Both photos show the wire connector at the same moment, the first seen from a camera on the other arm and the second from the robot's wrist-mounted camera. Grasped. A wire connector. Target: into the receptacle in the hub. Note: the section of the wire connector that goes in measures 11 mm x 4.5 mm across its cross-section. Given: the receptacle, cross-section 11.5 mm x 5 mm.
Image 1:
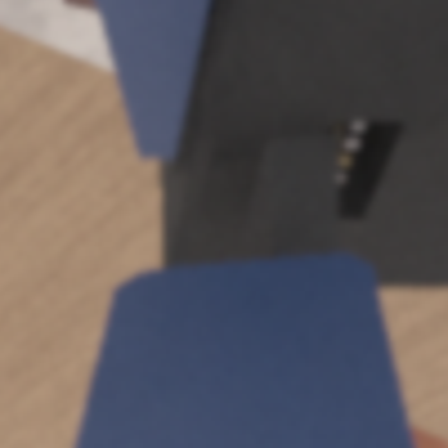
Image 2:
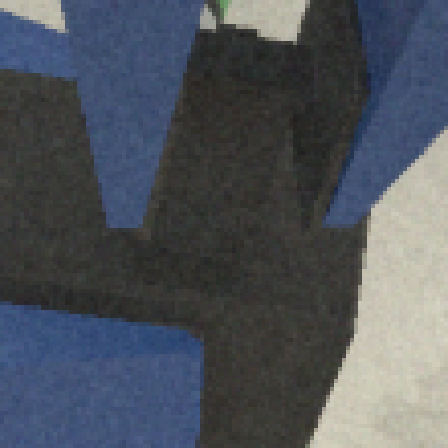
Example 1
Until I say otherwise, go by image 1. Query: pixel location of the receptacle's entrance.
(348, 172)

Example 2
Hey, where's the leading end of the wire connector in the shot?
(287, 178)

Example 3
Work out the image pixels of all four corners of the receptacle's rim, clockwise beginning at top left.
(331, 121), (406, 121), (364, 218), (296, 218)

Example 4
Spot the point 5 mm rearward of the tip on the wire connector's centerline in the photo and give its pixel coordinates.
(289, 243)

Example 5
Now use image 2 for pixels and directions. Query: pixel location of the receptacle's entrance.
(186, 200)

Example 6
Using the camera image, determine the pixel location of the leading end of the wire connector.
(185, 236)

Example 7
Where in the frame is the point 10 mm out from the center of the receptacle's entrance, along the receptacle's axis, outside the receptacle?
(210, 105)

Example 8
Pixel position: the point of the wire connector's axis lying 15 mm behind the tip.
(225, 89)

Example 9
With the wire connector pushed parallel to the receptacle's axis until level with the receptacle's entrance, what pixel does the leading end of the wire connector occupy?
(184, 238)

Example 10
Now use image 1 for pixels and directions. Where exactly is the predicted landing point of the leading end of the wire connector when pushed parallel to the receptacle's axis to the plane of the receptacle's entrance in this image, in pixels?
(287, 176)

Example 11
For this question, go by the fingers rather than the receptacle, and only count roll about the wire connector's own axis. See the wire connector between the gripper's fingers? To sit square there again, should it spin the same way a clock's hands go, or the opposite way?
It should spin the opposite way to a clock's hands, by 11°.

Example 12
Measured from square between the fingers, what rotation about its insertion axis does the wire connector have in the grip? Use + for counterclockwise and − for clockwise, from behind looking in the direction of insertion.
-11°
